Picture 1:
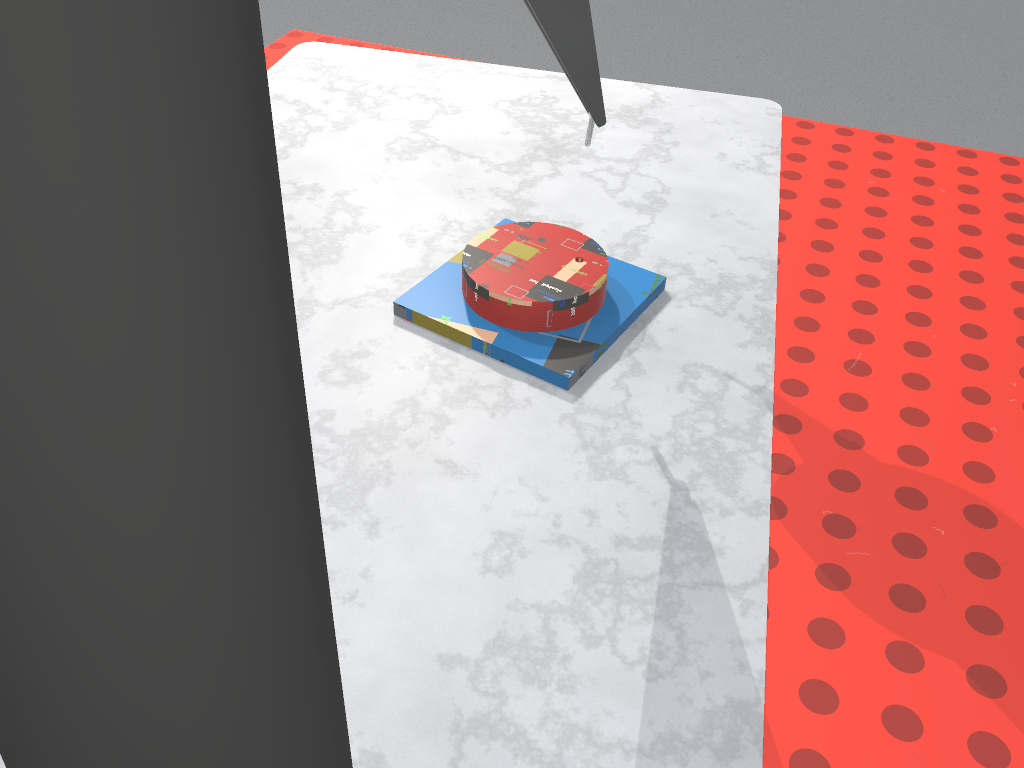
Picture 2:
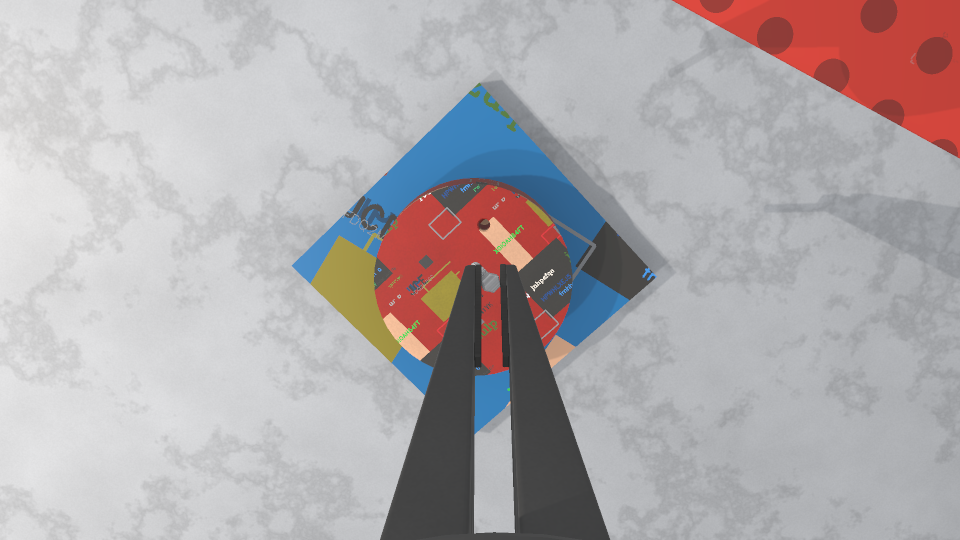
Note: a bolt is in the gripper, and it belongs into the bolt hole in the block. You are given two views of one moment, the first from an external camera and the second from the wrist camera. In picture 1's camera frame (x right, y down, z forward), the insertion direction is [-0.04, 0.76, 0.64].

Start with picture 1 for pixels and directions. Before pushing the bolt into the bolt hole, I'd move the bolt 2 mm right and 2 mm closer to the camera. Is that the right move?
Not yet. Tilt the bolt's back end 5 degrees left and 13 degrees farther from the camera, pivoting on its leading end. Then make that move, and slide it straight in.
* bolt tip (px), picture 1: [587, 144]
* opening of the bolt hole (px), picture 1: [579, 259]
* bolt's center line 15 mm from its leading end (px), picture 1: [592, 119]
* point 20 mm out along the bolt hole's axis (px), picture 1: [582, 226]
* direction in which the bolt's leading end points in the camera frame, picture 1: [-0.10, 0.59, 0.80]
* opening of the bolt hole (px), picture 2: [484, 224]
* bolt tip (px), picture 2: [475, 266]
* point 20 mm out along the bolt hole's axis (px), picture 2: [484, 234]
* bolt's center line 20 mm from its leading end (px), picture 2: [491, 283]
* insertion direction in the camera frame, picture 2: [0.01, -0.23, 0.97]
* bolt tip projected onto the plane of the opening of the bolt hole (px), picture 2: [478, 227]
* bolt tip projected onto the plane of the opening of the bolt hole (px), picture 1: [576, 257]
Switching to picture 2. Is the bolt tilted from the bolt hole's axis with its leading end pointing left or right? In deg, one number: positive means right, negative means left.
-14
